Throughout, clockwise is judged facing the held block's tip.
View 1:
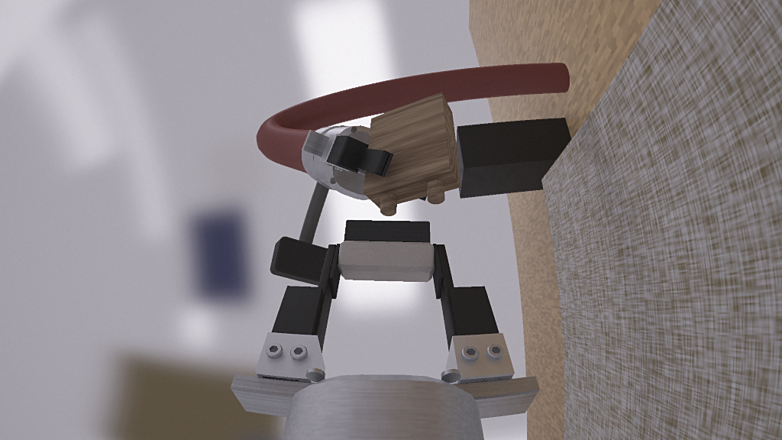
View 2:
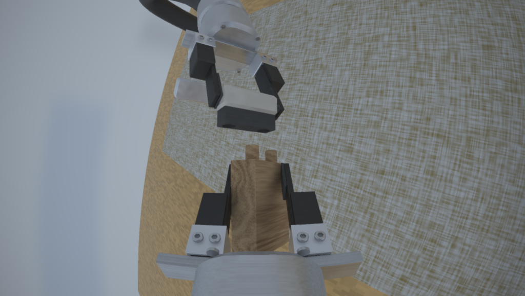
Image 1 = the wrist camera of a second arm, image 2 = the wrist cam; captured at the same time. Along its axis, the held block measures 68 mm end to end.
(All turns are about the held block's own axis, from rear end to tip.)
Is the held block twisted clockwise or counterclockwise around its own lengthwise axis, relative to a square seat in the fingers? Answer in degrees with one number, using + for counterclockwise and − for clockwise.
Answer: -29
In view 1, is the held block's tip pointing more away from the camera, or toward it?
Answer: Toward
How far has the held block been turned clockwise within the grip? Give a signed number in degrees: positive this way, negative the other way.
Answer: 29
